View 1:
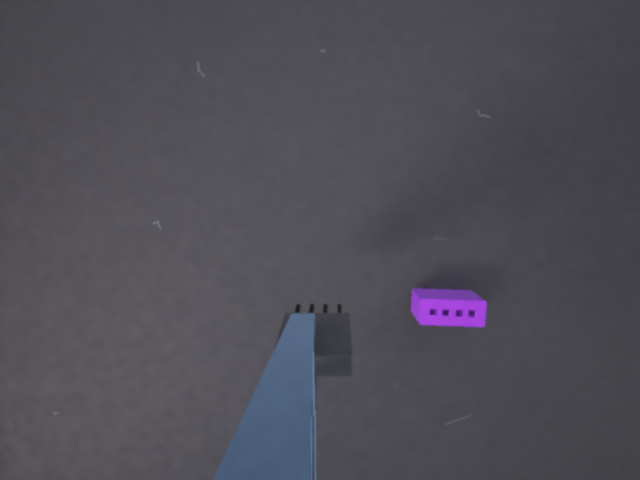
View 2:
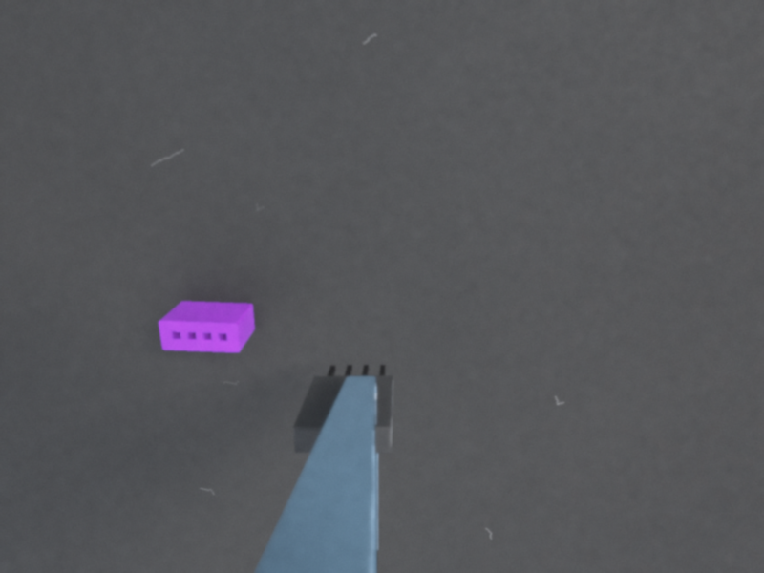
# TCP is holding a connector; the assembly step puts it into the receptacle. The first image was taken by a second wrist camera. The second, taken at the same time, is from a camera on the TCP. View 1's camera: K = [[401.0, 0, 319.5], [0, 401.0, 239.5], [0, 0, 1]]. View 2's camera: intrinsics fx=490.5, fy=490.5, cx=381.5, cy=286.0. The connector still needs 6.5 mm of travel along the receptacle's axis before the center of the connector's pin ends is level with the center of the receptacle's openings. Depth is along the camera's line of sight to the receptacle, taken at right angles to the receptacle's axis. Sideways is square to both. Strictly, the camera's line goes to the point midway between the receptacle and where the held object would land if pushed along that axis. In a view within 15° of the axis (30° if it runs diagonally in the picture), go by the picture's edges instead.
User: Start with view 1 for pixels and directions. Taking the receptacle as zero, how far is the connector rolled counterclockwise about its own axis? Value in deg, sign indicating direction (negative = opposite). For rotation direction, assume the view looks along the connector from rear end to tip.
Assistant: 3
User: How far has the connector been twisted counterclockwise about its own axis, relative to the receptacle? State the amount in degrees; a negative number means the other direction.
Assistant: 3
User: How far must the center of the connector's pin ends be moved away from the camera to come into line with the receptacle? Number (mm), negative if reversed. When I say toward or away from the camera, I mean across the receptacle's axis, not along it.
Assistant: 18.4
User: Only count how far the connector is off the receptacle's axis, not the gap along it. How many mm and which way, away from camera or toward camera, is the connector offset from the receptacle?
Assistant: 18.4 mm toward the camera.
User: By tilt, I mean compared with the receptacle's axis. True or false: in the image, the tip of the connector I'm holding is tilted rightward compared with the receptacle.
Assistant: True
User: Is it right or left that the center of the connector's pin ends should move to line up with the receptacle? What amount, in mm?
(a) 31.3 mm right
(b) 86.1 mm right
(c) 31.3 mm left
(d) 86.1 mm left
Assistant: a
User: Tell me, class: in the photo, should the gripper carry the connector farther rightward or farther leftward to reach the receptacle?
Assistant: It should carry it farther rightward.
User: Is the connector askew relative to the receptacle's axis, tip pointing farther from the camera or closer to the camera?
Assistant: Closer
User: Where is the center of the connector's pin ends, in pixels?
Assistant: x=318, y=305
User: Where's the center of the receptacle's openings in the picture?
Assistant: x=452, y=312
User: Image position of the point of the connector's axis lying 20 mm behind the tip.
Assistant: x=314, y=343
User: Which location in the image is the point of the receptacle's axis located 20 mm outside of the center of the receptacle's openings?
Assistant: x=479, y=340
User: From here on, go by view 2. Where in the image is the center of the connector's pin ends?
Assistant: x=358, y=367
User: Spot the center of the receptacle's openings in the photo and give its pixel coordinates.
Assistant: x=199, y=336
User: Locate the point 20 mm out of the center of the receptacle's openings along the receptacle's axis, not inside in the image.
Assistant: x=157, y=384
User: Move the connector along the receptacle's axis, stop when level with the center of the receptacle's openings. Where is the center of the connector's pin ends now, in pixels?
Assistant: x=360, y=352
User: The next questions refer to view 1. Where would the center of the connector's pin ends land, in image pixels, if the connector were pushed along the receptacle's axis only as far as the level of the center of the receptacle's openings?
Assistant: x=319, y=299
